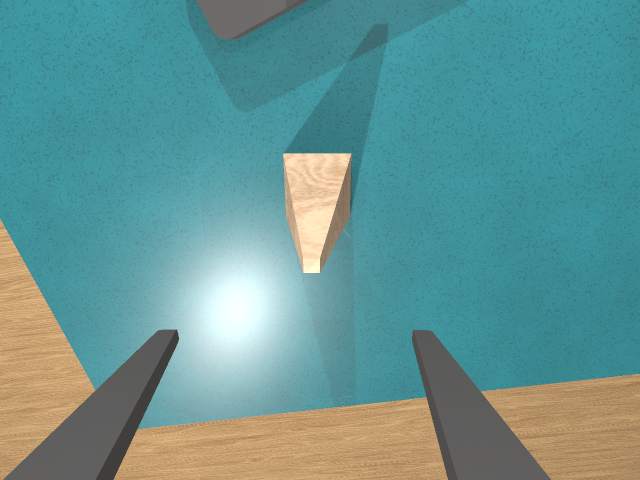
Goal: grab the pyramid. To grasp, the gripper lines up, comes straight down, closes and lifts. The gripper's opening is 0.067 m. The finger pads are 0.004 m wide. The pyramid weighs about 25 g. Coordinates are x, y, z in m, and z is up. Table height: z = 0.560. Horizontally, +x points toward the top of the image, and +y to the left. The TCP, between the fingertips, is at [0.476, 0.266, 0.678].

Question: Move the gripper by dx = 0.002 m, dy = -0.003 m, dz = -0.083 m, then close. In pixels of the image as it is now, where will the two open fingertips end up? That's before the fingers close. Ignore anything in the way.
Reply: [242, 215] and [387, 214]

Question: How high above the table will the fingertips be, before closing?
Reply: 0.035 m

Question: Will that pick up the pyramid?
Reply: Yes.
